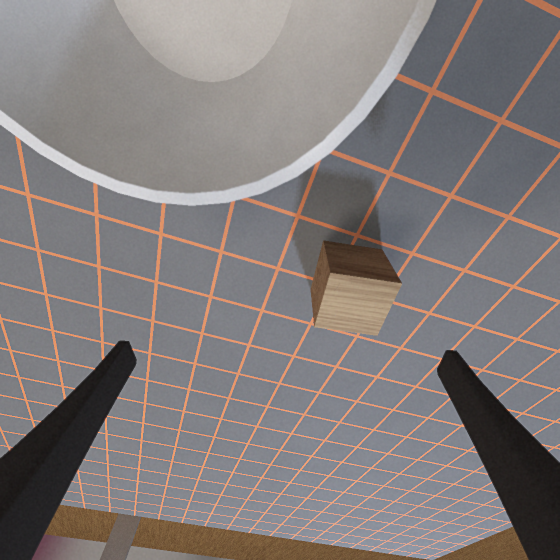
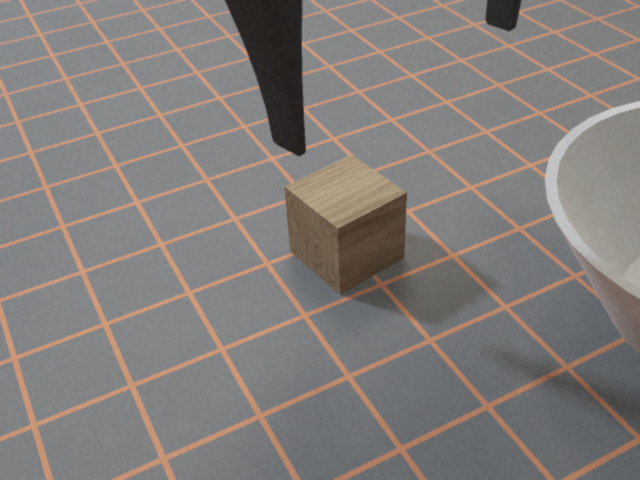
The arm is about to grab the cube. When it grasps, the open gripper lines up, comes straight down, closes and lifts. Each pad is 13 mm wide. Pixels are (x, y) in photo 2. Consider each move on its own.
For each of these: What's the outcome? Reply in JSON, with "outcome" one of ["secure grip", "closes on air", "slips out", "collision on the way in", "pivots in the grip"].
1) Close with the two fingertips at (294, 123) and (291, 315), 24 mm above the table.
{"outcome": "slips out"}
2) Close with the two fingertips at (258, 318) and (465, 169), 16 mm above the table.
{"outcome": "secure grip"}
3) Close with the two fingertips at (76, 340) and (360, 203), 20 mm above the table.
{"outcome": "collision on the way in"}
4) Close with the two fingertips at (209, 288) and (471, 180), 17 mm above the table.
{"outcome": "secure grip"}
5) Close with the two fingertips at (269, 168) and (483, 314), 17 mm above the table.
{"outcome": "secure grip"}
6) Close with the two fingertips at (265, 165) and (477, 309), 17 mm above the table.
{"outcome": "secure grip"}
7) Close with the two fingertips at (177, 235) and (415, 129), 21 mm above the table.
{"outcome": "closes on air"}
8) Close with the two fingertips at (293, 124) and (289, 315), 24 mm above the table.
{"outcome": "slips out"}
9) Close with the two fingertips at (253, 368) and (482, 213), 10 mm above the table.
{"outcome": "closes on air"}
